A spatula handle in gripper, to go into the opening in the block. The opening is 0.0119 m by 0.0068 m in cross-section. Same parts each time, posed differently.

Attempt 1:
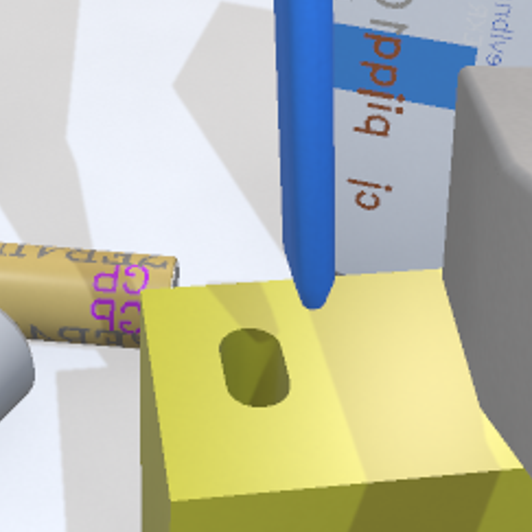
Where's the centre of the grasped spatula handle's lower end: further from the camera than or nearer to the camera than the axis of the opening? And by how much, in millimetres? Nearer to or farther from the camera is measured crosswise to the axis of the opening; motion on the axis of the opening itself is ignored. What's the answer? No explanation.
nearer, 0.6 mm
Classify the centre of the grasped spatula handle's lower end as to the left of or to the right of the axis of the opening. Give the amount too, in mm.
right, 5.0 mm
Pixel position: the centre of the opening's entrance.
(254, 366)
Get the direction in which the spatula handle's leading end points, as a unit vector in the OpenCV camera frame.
[0.04, 0.80, 0.60]

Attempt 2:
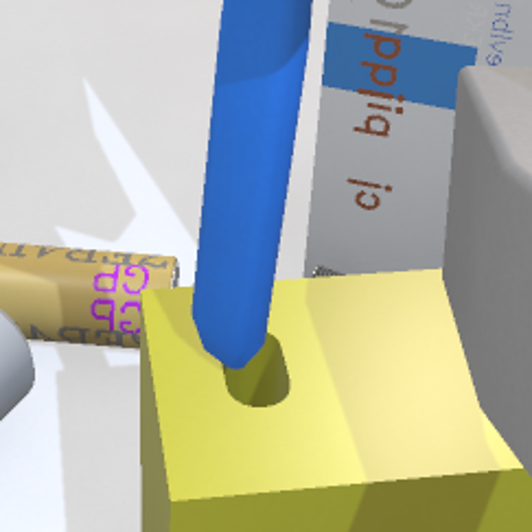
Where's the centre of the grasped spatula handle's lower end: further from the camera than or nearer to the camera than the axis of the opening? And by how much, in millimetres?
nearer, 0.2 mm
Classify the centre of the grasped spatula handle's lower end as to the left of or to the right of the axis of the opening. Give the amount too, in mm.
left, 3.2 mm
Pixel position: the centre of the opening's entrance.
(254, 366)
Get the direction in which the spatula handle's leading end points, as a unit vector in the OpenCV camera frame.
[-0.10, 0.78, 0.61]

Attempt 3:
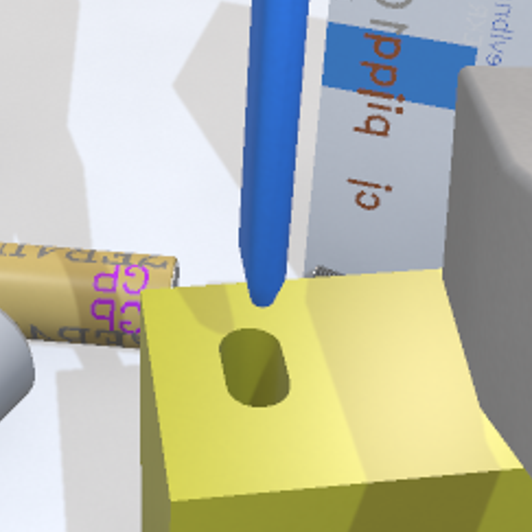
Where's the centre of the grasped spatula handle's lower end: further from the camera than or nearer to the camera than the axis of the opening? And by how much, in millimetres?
0.0 mm
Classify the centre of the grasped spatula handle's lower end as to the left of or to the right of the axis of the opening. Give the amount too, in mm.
0.0 mm
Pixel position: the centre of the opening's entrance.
(254, 366)
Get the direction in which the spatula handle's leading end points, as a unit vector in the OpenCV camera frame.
[-0.05, 0.79, 0.61]

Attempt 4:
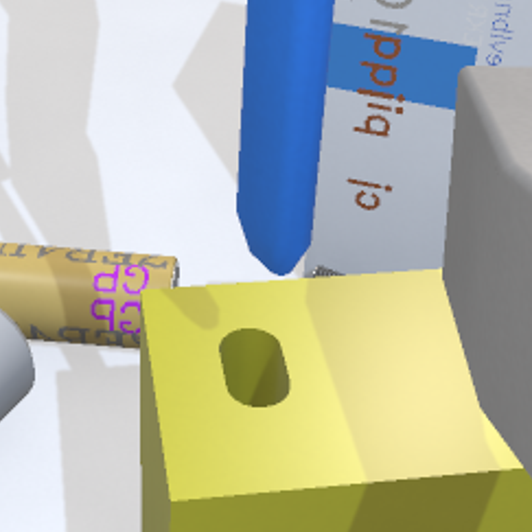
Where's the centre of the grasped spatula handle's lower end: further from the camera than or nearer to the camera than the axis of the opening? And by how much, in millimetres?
nearer, 5.7 mm
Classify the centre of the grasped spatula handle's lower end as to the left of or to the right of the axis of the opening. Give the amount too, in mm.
right, 0.9 mm
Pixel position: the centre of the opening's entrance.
(254, 366)
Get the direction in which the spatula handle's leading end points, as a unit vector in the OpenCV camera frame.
[-0.05, 0.79, 0.61]

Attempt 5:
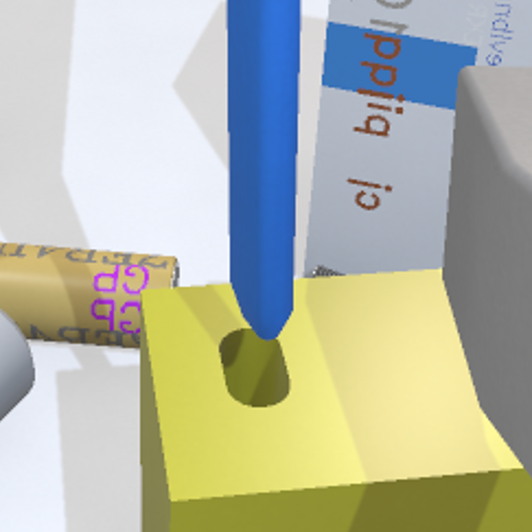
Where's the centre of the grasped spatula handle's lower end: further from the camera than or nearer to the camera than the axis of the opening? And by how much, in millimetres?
nearer, 1.4 mm
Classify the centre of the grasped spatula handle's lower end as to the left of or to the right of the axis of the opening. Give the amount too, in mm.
right, 0.3 mm
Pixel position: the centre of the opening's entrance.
(254, 366)
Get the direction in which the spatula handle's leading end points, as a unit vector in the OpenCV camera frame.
[0.00, 0.80, 0.61]

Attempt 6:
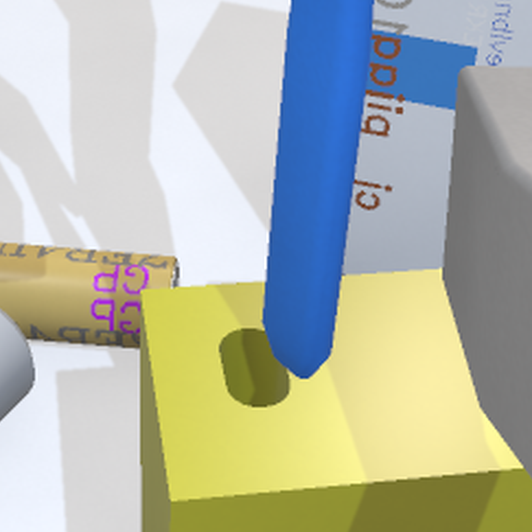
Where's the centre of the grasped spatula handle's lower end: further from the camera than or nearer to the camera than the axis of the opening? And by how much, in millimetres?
further, 0.7 mm
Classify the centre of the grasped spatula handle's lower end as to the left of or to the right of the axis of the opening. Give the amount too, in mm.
right, 4.1 mm
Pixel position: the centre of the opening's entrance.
(254, 366)
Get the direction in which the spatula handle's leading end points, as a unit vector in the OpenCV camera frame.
[-0.06, 0.79, 0.61]

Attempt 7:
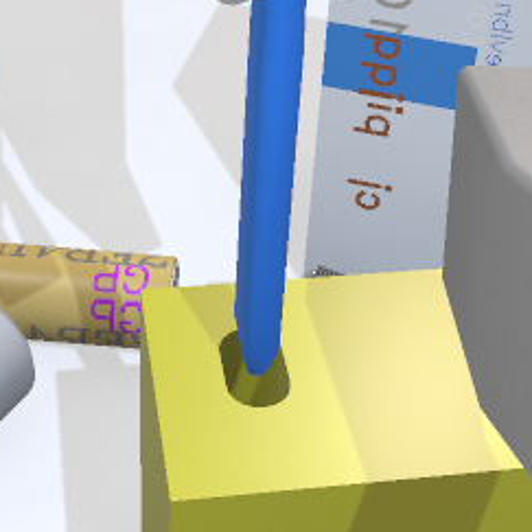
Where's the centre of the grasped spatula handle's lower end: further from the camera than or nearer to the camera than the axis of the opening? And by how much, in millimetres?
further, 0.4 mm
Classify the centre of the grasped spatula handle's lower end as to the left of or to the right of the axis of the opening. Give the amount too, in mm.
0.0 mm
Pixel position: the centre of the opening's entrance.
(254, 366)
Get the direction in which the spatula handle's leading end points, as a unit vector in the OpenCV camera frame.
[-0.05, 0.79, 0.61]

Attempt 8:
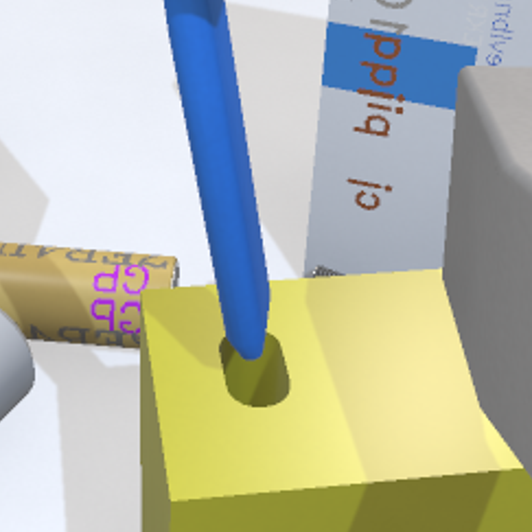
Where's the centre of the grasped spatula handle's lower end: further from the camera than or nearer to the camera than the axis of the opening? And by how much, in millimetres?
nearer, 1.9 mm
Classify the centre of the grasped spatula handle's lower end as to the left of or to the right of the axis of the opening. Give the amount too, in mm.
left, 0.3 mm
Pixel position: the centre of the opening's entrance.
(254, 366)
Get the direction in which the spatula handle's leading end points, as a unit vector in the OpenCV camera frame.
[0.12, 0.76, 0.64]
